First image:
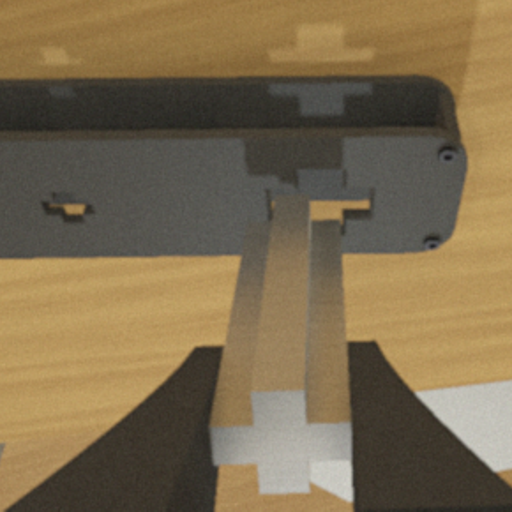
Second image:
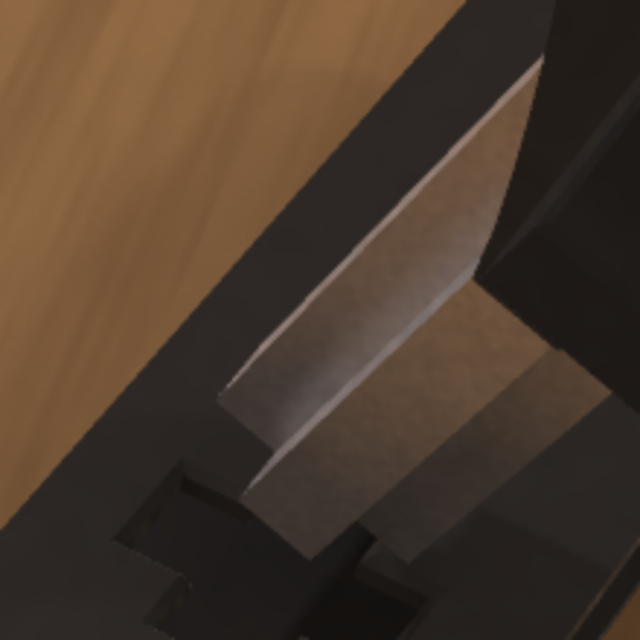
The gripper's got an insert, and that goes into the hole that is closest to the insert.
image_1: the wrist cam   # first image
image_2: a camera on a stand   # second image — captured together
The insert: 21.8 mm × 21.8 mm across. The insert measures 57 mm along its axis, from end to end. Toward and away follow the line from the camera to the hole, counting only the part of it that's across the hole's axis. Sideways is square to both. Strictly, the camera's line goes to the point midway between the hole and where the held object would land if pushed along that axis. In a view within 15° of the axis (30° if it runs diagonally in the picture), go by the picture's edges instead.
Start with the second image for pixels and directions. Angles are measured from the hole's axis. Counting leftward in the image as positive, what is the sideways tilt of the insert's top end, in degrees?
-20°

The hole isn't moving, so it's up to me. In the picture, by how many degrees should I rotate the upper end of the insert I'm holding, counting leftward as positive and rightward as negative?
20°

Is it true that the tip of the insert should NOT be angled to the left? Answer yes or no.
yes

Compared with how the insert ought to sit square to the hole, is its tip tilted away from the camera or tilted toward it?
Away from the camera

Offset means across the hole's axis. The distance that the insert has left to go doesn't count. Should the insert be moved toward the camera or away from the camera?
toward the camera

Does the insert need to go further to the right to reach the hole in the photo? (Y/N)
N

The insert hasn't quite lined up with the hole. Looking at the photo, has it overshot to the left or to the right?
It has overshot to the right.
